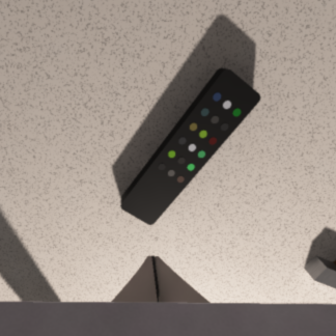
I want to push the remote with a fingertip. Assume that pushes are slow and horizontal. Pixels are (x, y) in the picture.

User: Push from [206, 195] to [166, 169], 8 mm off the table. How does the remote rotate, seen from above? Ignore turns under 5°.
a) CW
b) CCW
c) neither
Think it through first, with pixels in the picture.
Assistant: In the picture, it goes mostly left.
The center of mass is at [182, 154].
The push's line passes below the center of mass.
Pushing left, below the center of mass, turns it clockwise.
Answer: a
